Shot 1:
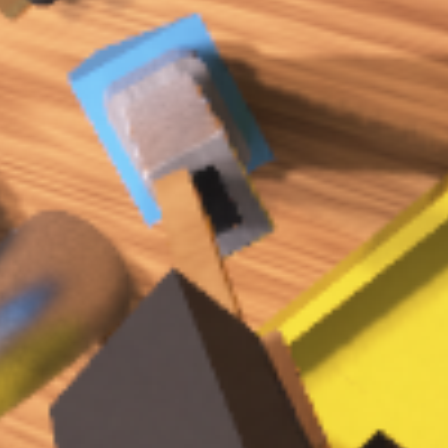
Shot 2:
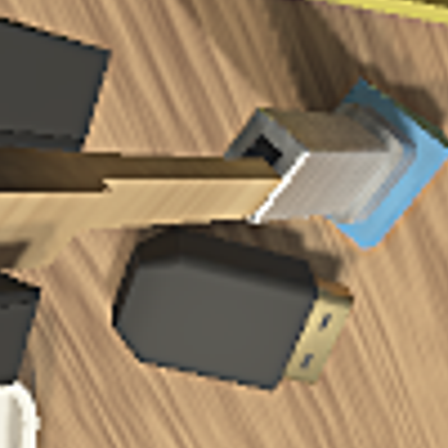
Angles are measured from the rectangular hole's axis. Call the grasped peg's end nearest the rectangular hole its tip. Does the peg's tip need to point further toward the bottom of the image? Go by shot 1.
Yes
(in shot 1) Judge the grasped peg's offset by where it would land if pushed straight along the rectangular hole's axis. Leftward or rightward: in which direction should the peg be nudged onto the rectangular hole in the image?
Rightward
